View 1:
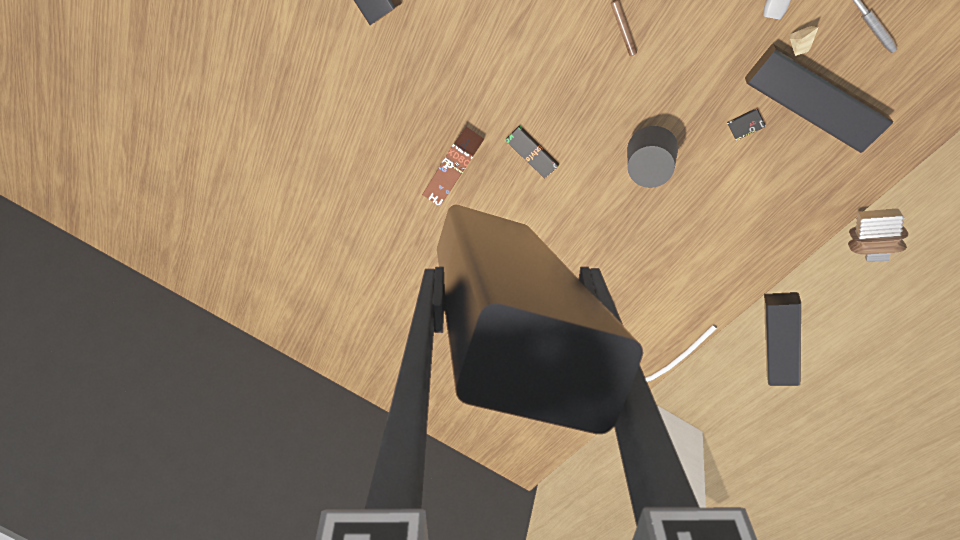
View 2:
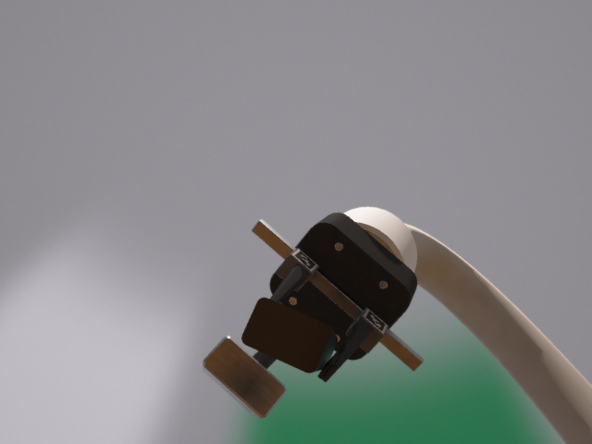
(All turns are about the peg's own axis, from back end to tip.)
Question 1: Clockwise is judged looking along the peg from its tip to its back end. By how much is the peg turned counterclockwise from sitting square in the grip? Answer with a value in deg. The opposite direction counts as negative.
17
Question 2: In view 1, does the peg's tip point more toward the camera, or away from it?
away
